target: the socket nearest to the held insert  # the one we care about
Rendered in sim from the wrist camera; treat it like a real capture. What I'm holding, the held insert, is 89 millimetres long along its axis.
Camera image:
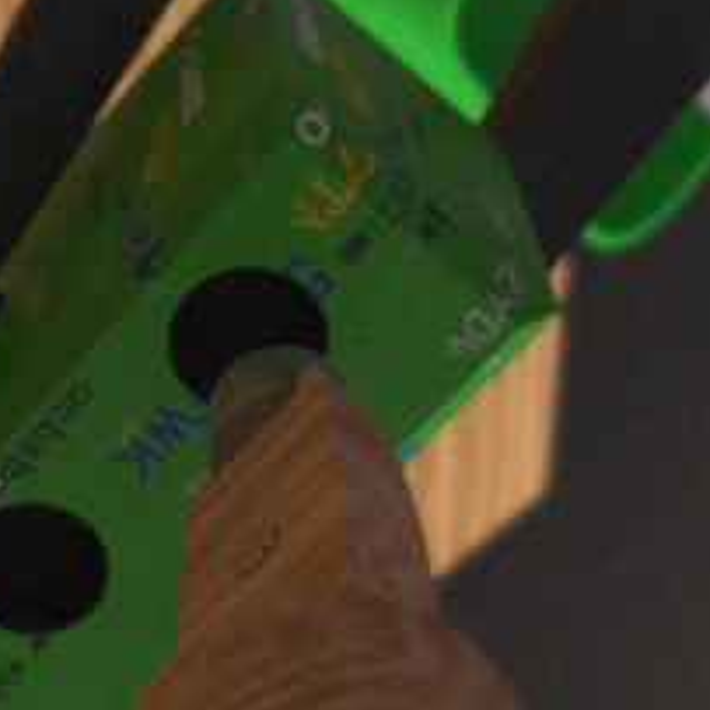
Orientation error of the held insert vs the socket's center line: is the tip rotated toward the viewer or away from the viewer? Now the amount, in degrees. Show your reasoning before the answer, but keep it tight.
Tip at (281, 413)
30 mm back along its center line: (305, 610)
If it were straight, that would be at (309, 637)
The difference has a component of 26.7 px toward the viewer
At about 14.21 px/mm, that's 26.7 / 14.21 = 1.9 mm
Its tail end leans asin(1.9 / 30) = 4° that way, so its tip points away from the viewer
So: away, 4°

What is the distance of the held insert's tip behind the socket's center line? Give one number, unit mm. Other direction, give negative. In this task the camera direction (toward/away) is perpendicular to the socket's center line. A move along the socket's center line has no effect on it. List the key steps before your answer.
Tip at (281, 413), socket at (248, 341)
Gap along the axis ≈ 10.1 mm
Pushed straight in, it lands at (274, 351)
Its miss has a component of 12.8 px away from the viewer
Scale that way ≈ 12.31 px/mm
Offset = 12.8 / 12.31 = 1.0 mm
So: 1.0

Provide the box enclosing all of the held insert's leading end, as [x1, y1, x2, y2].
[211, 347, 351, 477]

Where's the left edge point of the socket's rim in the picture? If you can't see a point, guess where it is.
(167, 351)

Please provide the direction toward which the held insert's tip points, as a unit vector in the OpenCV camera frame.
[-0.01, -0.47, 0.89]
